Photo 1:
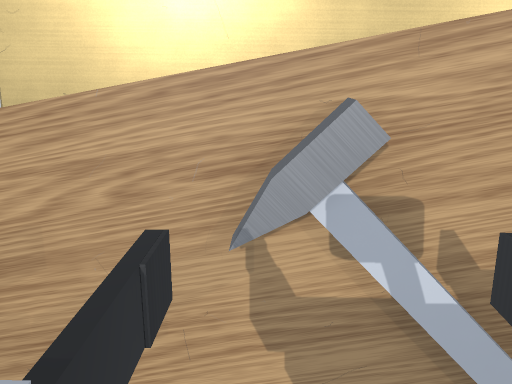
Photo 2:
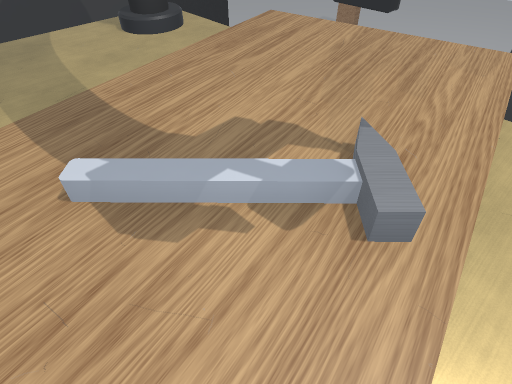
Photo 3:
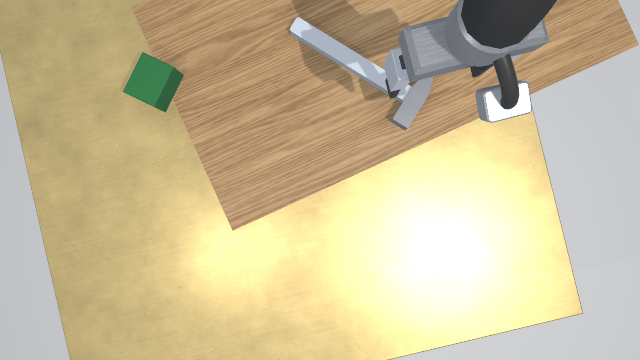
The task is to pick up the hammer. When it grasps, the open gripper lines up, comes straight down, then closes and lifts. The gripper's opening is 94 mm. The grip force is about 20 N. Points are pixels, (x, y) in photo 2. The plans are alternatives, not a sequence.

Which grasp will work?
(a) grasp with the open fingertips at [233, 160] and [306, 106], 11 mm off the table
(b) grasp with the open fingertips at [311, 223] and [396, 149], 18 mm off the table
(b)
